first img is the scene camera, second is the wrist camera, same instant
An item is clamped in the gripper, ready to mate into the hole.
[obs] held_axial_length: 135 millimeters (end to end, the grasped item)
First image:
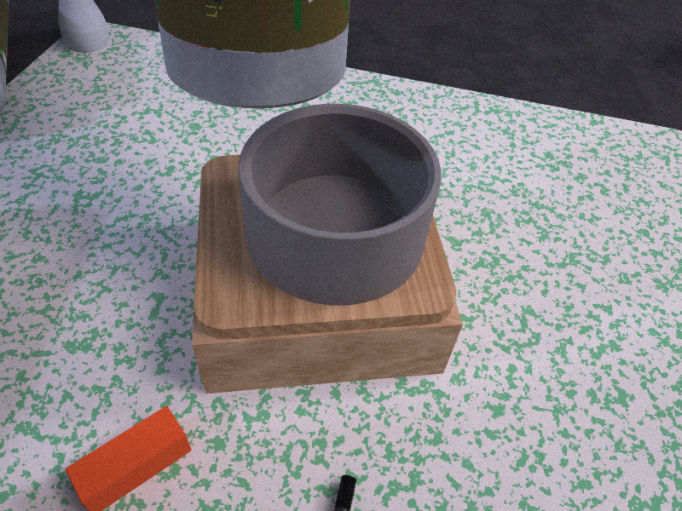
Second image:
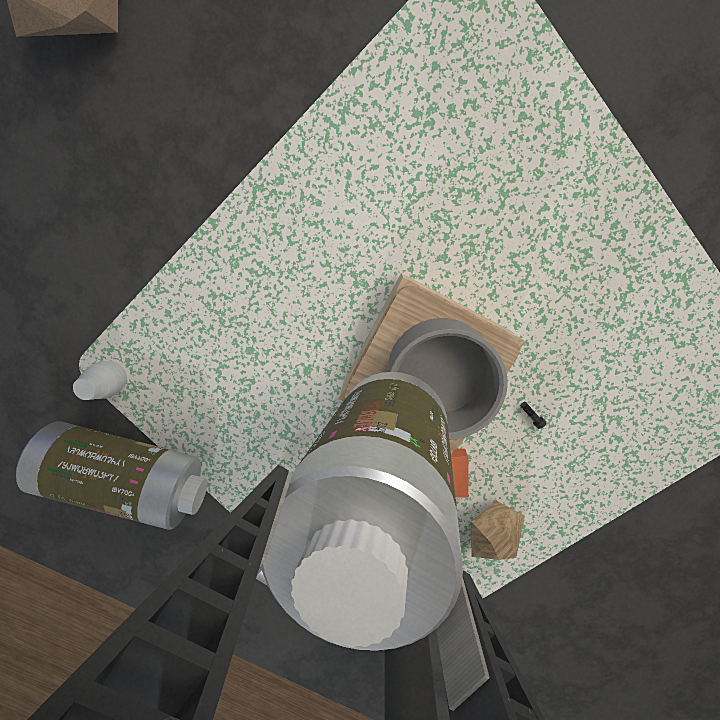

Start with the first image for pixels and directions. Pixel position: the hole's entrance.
(340, 162)

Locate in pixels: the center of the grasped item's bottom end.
(257, 69)

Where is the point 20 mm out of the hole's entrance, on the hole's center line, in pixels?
(343, 116)

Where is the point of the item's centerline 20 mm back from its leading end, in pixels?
(254, 9)

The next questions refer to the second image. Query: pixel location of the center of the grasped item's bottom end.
(393, 422)

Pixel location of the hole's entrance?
(447, 387)

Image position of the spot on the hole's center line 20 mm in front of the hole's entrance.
(452, 399)

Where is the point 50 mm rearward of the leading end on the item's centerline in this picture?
(383, 459)

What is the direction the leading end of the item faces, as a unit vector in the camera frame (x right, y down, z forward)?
[0.18, -0.21, 0.96]

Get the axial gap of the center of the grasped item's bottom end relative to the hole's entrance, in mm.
23.7 mm

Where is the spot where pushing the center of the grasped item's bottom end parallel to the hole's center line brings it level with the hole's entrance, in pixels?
(392, 406)

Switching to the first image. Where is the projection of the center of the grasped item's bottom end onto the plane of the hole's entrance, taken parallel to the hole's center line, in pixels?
(261, 124)

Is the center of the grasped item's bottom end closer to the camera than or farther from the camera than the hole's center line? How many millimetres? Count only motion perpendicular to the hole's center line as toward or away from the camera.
Farther, 21.4 mm

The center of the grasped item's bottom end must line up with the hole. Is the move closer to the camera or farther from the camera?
Closer

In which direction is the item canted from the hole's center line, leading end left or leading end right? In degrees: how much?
Left, 0.7°

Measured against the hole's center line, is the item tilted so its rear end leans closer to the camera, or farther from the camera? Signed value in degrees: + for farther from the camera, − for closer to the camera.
7.9

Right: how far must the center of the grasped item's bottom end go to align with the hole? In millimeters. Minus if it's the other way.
29.1

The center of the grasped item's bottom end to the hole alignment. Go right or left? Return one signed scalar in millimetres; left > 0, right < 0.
-29.1
